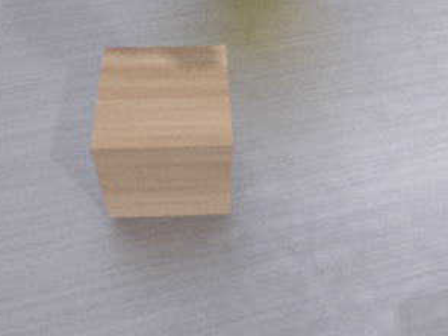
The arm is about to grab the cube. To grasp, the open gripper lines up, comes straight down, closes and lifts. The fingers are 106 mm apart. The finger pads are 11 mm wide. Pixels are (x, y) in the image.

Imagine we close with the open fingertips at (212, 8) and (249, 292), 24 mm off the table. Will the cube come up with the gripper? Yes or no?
Yes
